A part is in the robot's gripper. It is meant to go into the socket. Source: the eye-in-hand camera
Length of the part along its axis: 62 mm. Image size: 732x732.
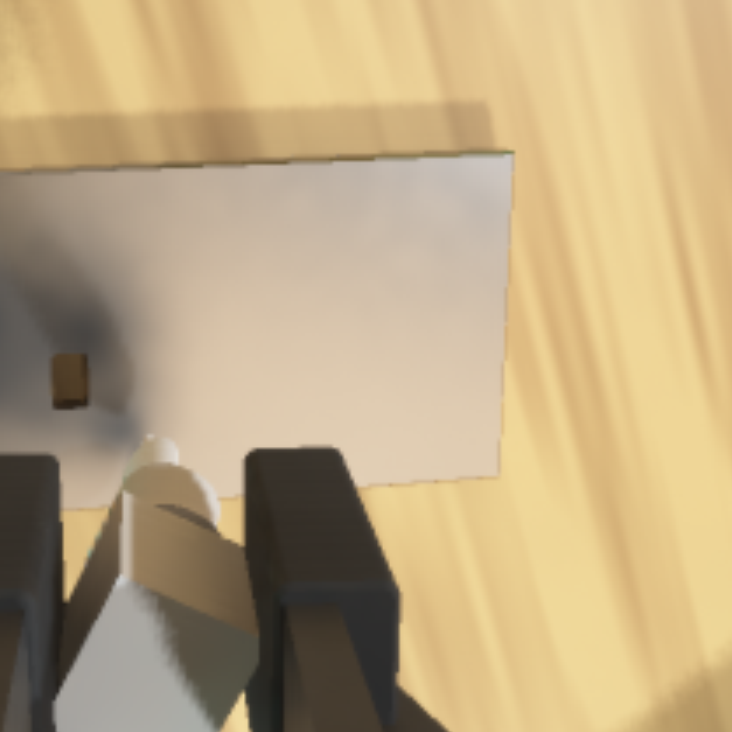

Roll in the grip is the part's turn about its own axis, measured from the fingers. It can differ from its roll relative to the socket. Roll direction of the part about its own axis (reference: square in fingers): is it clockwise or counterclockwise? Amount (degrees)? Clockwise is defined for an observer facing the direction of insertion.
Clockwise, 27°
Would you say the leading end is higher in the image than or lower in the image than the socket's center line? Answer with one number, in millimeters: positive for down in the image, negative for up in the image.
8.5
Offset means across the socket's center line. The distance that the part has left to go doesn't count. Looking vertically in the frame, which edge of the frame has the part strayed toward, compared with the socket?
The bottom edge
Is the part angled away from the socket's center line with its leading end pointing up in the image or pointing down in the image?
Up
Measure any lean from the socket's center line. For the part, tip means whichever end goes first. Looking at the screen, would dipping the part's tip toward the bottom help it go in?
Yes
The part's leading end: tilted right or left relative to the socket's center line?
Right
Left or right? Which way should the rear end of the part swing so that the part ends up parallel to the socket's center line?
Right
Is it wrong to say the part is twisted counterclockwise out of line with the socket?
Yes
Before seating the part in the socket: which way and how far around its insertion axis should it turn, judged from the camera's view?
counterclockwise 27°
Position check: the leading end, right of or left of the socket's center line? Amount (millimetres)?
Right, 8.8 mm
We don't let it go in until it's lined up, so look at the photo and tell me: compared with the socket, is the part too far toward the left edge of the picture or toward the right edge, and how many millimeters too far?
Toward the right edge, 8.8 mm
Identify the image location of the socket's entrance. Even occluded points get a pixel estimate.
x=70, y=381
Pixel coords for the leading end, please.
x=150, y=458
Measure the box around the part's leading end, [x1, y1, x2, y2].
[131, 437, 168, 479]
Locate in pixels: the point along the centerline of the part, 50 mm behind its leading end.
x=153, y=625
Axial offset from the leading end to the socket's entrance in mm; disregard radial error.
Unclear when looking along the axis: about 0 to 9 mm. A side view would settle it.
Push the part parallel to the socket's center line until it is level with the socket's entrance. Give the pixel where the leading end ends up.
x=140, y=445
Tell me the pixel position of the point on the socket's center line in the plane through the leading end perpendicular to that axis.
x=77, y=392
